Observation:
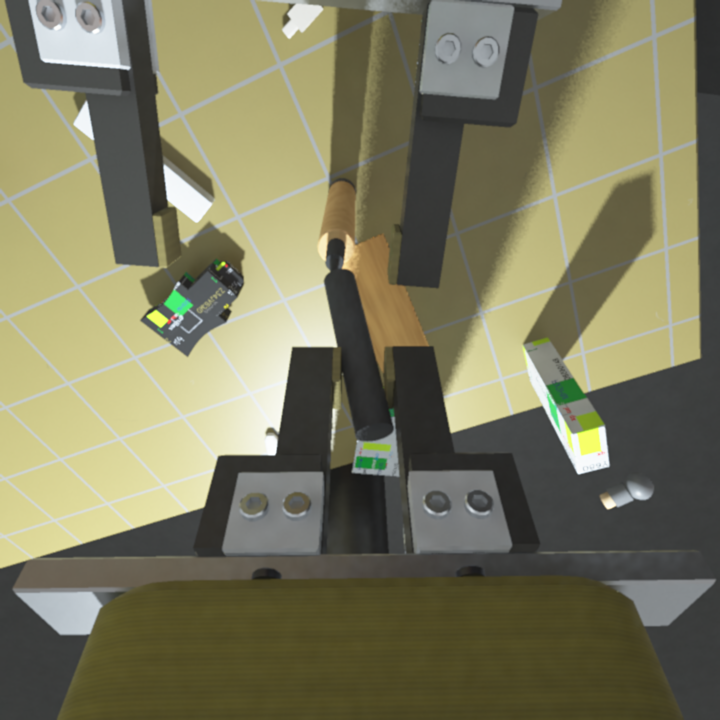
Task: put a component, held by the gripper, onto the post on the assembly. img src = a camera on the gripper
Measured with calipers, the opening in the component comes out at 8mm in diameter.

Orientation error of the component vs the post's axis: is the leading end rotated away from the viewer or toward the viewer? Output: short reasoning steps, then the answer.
Leading end at (339, 279)
50 mm back along its center line: (370, 411)
If it were straight, that would be at (332, 363)
The difference has a component of 55.0 px away from the viewer
At about 3.13 px/mm, that's 55.0 / 3.13 = 17.6 mm
Its tail end leans asin(17.6 / 50) = 21° that way, so its leading end points toward the viewer
Final answer: toward
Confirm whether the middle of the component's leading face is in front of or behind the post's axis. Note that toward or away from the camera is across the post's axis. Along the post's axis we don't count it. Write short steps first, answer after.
Leading end at (339, 279), post at (333, 274)
Gap along the axis ≈ 7.3 mm
Pushed straight on, it lands at (340, 270)
Its miss has a component of 4.8 px toward the viewer
Scale that way ≈ 2.72 px/mm
Offset = 4.8 / 2.72 = 1.8 mm
Final answer: in front
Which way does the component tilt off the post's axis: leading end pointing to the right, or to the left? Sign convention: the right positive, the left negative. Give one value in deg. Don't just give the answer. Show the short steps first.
Leading end at (339, 279)
50 mm back along its center line: (370, 411)
If it were straight, that would be at (332, 363)
The difference has a component of 44.9 px to the right
At about 3.89 px/mm, that's 44.9 / 3.89 = 11.5 mm
Its tail end leans asin(11.5 / 50) = 13° that way, so its leading end points to the left
Final answer: -13
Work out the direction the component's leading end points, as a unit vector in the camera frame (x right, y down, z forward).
[-0.20, -0.81, 0.55]
